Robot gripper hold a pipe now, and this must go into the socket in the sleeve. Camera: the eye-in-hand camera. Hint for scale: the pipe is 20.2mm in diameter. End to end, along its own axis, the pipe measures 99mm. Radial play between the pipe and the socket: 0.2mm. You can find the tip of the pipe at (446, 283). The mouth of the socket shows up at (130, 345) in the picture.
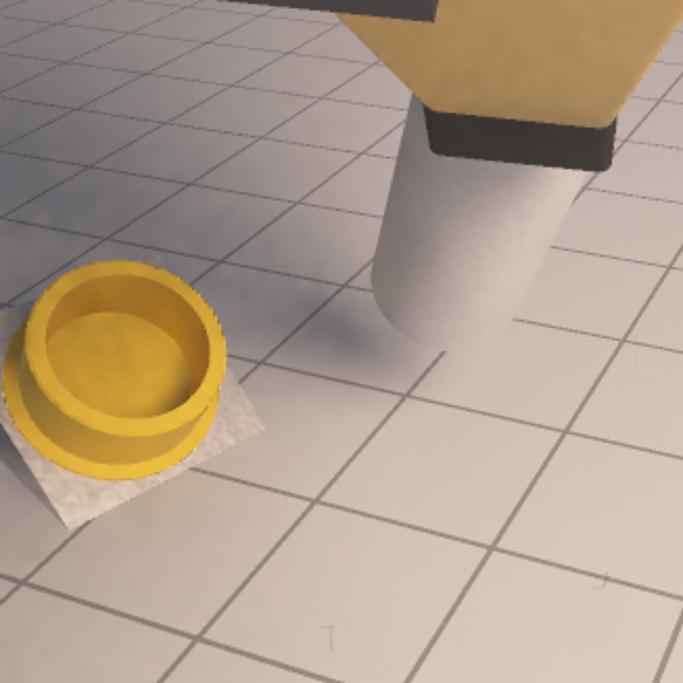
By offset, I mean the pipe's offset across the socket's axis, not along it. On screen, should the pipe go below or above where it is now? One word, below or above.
below
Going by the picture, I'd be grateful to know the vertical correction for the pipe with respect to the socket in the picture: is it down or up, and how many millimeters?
Down, 8.5 mm
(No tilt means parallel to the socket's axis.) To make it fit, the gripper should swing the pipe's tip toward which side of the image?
Left
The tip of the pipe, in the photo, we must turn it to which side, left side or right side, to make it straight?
left
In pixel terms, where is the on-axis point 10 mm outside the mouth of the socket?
(142, 316)
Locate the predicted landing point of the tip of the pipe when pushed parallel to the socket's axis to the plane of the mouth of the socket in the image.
(390, 341)
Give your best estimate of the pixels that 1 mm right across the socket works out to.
8.1
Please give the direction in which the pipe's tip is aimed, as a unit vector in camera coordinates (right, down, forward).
[-0.27, 0.35, 0.90]
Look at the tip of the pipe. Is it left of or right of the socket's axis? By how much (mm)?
36.1 mm right
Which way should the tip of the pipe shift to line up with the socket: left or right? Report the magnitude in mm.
36.1 mm left
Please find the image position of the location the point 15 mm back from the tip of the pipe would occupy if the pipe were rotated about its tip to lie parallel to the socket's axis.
(493, 233)
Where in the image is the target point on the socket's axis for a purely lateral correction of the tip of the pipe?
(158, 278)
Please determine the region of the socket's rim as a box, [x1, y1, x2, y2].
[45, 274, 209, 418]
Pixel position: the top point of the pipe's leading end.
(448, 218)
